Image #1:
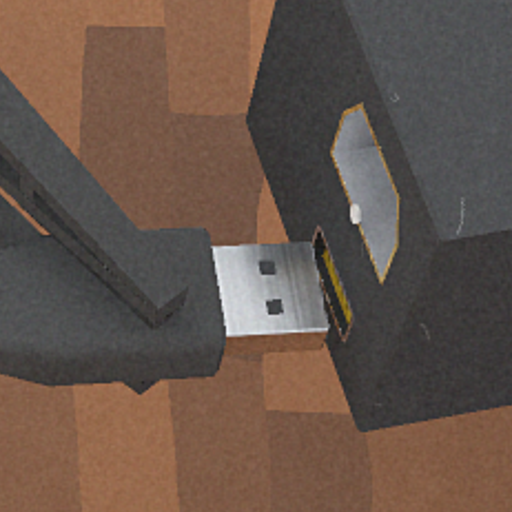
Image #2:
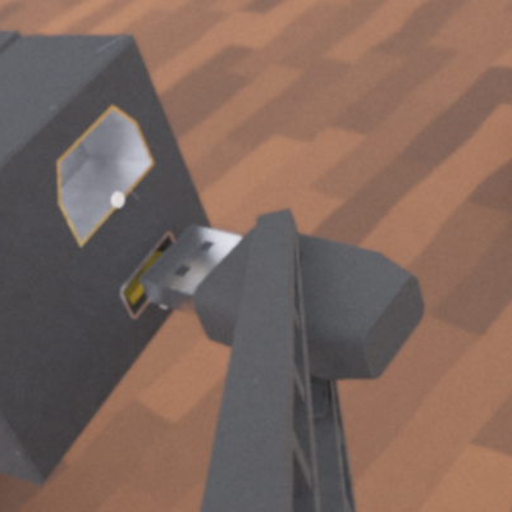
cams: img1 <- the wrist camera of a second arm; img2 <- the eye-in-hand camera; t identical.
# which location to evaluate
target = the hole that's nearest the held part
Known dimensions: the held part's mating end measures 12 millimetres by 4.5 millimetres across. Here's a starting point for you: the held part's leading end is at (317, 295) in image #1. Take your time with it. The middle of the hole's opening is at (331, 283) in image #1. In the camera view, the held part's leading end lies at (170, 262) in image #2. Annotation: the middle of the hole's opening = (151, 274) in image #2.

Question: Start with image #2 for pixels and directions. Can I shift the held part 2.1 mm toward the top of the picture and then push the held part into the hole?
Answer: Not yet. That move goes the wrong way. Tilt the held part's tail end 6° toward the top of the picture and 5° to the far side, pivoting on its leading end. Move the held part 2.1 mm toward the bottom of the picture. Then guide it straight in.
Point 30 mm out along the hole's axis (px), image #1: (77, 327)
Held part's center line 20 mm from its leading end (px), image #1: (141, 305)
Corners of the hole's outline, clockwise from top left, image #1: (319, 227), (352, 316), (343, 339), (311, 251)
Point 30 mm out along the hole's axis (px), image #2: (338, 303)
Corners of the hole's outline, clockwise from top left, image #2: (168, 233), (179, 258), (133, 316), (121, 291)
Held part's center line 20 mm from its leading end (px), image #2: (281, 294)
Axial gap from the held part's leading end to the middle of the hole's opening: 2.5 mm
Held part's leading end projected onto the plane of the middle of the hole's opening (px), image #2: (156, 260)
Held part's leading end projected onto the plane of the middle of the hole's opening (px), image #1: (338, 291)
